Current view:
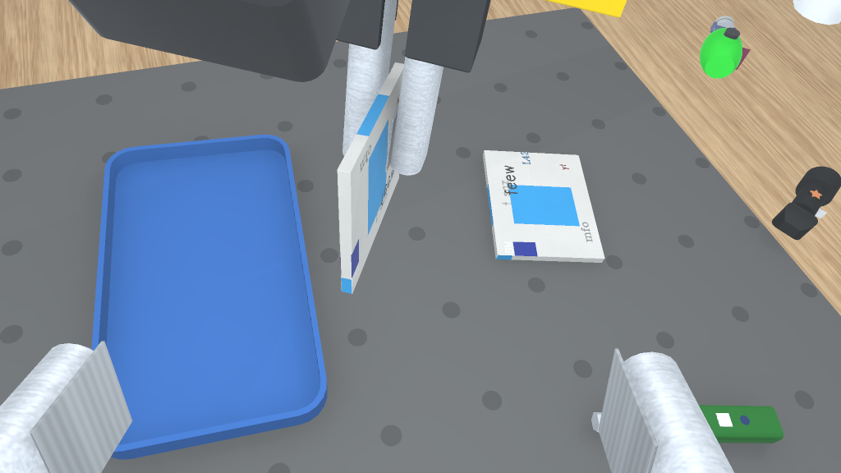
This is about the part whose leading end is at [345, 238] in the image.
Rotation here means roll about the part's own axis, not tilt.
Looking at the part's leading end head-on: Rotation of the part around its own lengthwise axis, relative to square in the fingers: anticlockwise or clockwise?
anticlockwise
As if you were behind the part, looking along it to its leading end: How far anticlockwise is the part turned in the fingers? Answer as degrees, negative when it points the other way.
-4
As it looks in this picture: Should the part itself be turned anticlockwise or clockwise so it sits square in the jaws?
clockwise
